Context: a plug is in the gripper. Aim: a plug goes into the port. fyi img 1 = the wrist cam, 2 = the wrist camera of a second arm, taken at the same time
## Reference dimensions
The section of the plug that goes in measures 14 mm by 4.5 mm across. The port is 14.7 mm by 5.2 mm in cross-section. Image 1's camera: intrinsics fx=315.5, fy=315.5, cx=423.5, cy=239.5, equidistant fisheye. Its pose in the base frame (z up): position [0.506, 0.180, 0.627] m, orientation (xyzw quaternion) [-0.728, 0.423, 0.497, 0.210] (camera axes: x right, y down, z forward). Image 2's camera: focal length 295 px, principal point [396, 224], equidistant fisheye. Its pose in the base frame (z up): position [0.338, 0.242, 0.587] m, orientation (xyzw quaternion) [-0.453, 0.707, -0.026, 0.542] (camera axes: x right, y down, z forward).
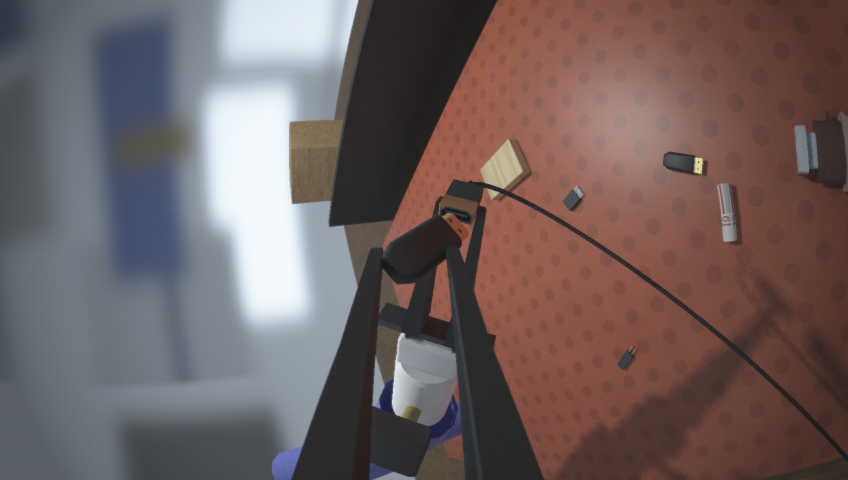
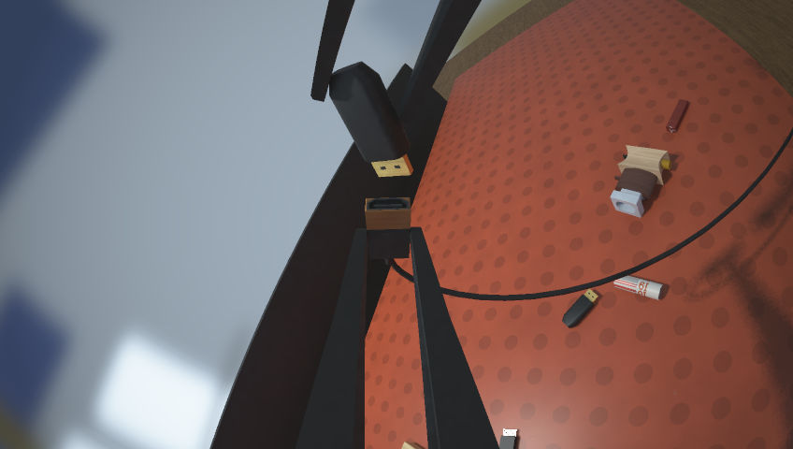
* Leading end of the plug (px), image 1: [458, 224]
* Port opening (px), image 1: [455, 214]
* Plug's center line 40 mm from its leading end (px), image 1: [396, 267]
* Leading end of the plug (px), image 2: [396, 172]
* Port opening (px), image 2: [387, 203]
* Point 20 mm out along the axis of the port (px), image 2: [386, 159]
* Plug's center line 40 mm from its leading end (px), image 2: [349, 76]
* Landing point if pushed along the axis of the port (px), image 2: [396, 198]
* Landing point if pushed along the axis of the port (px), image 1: [464, 210]
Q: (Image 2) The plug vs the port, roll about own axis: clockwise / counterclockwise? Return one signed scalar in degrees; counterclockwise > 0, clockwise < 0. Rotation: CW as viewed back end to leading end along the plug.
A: -26
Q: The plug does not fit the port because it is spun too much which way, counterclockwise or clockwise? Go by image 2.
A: clockwise
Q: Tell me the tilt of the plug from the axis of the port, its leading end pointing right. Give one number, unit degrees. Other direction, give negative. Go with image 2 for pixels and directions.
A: 22
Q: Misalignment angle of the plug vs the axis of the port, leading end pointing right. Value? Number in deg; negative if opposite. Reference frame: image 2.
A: 22
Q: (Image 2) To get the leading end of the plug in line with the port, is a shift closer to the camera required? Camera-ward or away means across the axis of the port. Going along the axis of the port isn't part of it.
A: Yes
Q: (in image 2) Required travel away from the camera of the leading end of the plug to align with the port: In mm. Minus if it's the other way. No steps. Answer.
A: -3.4
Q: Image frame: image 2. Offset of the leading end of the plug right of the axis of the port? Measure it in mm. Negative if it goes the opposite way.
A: 3.6
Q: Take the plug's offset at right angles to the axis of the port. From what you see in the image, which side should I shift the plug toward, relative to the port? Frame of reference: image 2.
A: The left
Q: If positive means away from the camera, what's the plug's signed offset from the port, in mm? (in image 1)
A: -4.0 mm
